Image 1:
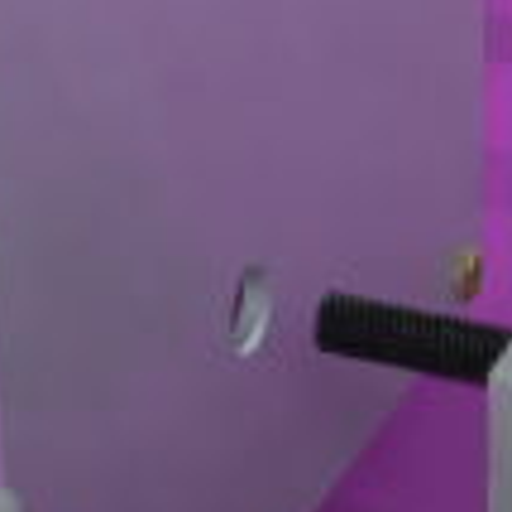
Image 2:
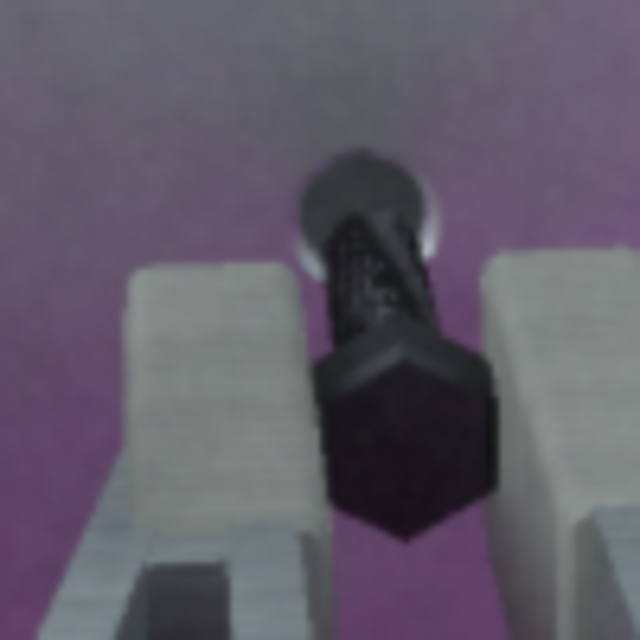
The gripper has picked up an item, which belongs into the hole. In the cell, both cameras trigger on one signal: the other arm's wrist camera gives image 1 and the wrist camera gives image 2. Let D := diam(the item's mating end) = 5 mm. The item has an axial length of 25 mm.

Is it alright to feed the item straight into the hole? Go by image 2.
Yes. It's lined up and straight, so slide it straight in.
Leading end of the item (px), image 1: [325, 320]
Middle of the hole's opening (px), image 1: [251, 307]
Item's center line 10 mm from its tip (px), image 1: [444, 346]
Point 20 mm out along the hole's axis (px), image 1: [490, 358]
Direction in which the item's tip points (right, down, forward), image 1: [-0.94, -0.22, 0.27]
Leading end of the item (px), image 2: [371, 255]
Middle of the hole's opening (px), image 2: [364, 221]
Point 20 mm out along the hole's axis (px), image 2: [390, 357]
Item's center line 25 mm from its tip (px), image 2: [404, 445]
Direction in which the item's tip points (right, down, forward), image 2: [-0.12, -0.35, 0.93]
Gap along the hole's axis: 6 mm
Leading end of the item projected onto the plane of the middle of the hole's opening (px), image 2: [364, 216]
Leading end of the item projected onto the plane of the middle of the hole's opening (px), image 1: [251, 305]
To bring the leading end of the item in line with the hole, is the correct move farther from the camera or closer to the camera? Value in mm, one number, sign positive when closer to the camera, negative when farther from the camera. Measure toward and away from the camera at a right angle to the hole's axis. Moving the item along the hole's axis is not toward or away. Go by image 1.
0
